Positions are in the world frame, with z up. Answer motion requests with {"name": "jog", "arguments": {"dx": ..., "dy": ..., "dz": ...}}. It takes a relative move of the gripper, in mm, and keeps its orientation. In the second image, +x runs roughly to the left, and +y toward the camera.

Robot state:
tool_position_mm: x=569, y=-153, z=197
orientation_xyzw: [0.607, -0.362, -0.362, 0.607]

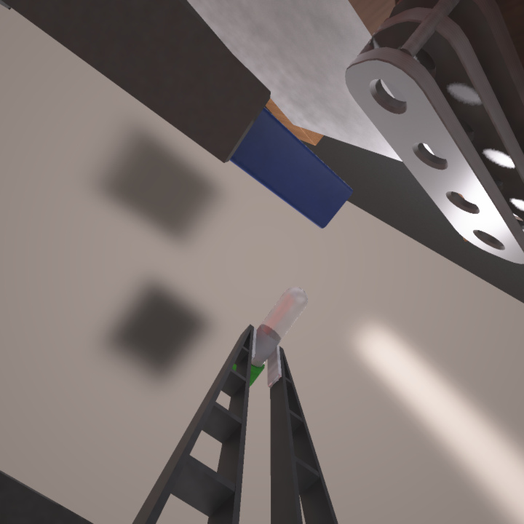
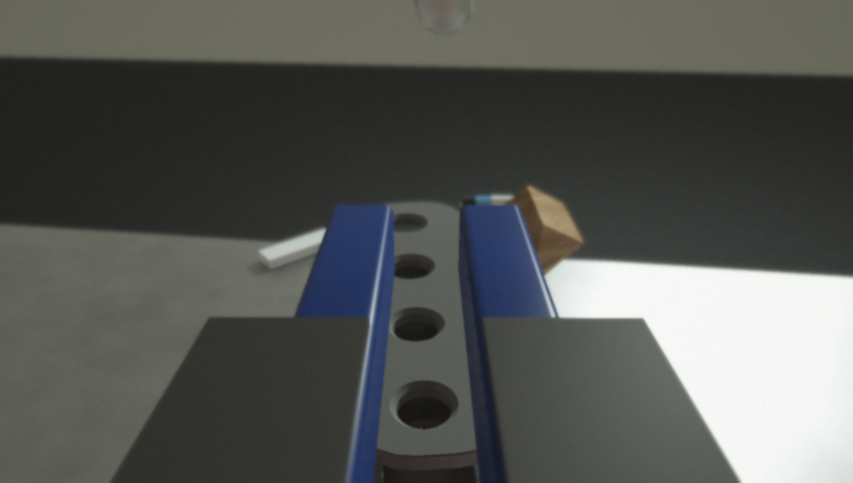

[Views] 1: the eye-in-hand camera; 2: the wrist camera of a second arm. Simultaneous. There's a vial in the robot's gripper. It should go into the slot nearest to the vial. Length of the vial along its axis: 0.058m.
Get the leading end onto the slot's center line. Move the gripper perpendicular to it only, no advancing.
{"name": "jog", "arguments": {"dx": 9, "dy": 5, "dz": 0}}

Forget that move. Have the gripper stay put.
{"name": "jog", "arguments": {"dx": 0, "dy": 0, "dz": 0}}

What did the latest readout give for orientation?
[0.607, -0.362, -0.362, 0.607]
